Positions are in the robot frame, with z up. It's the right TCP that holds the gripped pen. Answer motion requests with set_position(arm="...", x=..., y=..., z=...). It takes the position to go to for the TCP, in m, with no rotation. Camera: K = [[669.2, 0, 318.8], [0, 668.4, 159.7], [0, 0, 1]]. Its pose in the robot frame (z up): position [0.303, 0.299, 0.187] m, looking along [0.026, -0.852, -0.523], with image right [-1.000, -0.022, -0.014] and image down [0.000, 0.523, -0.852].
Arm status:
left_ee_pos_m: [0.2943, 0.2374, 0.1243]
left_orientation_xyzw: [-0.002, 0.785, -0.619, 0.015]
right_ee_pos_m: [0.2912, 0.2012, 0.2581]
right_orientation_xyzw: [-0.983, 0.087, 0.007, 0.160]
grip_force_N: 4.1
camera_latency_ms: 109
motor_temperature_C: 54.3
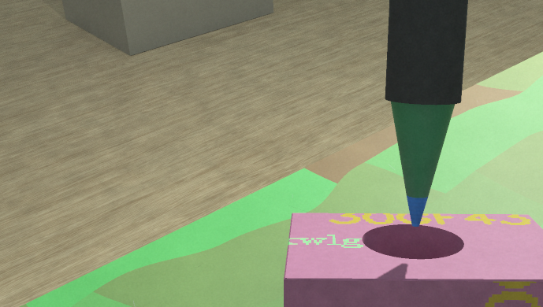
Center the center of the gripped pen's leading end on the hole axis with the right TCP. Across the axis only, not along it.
set_position(arm="right", x=0.2909, y=0.1973, z=0.2568)
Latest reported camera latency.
109 ms
